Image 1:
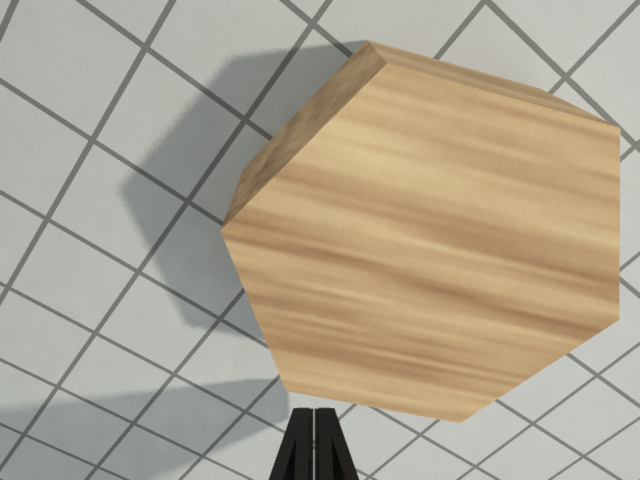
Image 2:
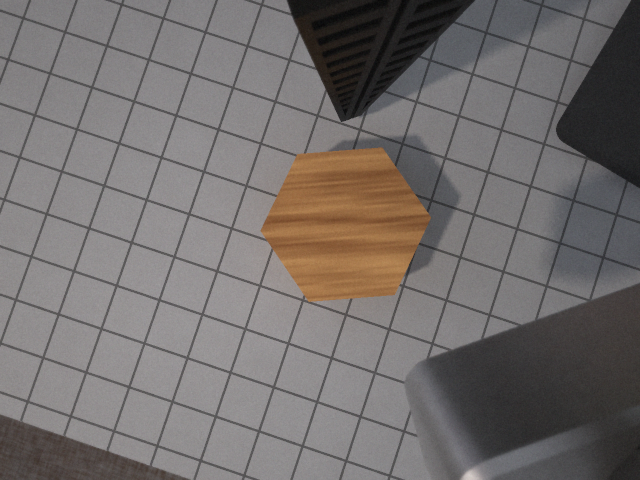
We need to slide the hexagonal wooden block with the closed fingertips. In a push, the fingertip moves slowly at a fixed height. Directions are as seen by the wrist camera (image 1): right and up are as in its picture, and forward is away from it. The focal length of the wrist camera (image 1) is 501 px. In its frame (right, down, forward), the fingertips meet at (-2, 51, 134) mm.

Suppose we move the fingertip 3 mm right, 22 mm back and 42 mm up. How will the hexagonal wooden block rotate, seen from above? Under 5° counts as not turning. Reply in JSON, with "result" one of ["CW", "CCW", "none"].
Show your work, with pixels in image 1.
The push goes from (313, 429) to (327, 276).
In image 1, it goes mostly up.
The center of mass is at (414, 237).
The push's line passes left of the center of mass.
Pushing up, left of the center of mass, turns it clockwise.
Answer: {"result": "CW"}

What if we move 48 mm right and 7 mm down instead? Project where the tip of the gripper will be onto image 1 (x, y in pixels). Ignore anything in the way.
(492, 454)

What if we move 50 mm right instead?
(499, 429)
